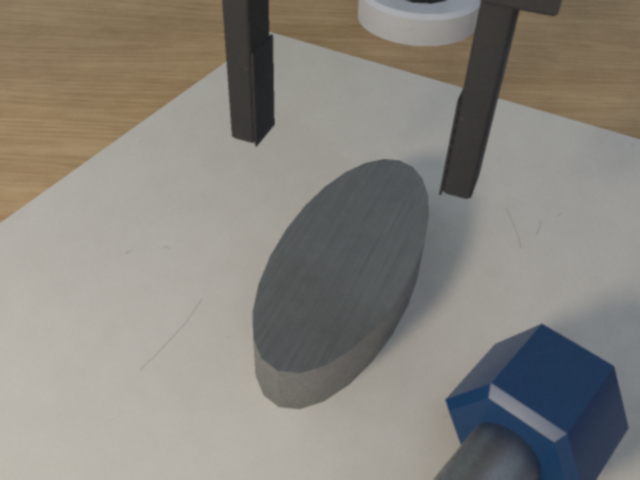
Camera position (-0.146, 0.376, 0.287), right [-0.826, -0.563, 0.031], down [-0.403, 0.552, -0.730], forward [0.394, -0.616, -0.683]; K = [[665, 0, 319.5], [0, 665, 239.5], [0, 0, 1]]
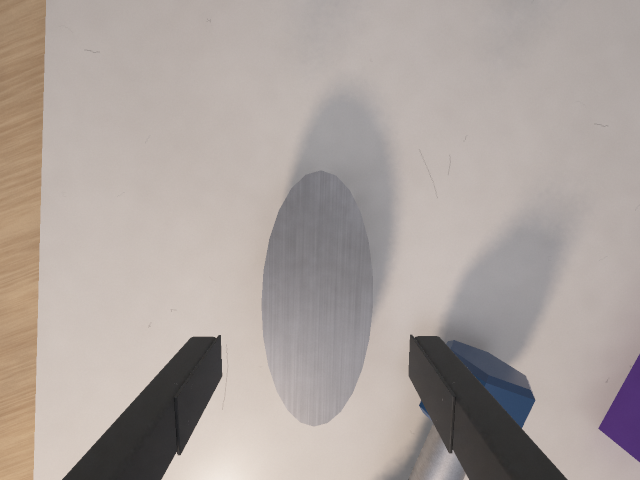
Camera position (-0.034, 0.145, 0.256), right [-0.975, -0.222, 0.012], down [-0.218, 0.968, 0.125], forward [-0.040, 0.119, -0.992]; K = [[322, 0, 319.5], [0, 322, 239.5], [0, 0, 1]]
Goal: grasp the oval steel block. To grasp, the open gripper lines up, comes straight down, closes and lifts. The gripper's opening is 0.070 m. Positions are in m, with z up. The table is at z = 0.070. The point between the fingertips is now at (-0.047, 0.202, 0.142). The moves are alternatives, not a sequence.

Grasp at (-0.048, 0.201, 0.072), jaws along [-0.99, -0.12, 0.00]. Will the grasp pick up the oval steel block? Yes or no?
Yes

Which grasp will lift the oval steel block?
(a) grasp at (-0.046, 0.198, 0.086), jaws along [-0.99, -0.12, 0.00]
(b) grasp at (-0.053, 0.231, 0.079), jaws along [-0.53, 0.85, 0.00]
(a)

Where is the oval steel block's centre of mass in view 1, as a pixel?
(347, 267)

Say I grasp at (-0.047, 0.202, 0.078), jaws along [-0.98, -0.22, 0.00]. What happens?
It's held firmly, and lifts cleanly.

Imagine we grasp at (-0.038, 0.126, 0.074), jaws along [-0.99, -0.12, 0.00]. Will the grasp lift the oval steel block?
No

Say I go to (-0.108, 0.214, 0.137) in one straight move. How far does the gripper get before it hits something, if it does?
All the way

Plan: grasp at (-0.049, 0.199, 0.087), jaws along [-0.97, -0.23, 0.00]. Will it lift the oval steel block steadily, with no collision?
Yes

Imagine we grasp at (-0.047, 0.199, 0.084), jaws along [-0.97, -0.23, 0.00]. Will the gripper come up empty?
No.

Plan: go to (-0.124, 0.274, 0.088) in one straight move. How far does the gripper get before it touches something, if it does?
About 0.061 m

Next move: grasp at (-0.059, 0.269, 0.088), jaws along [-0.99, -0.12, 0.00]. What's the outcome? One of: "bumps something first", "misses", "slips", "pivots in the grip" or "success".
slips

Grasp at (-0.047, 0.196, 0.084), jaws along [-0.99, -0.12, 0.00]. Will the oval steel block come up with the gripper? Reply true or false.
true
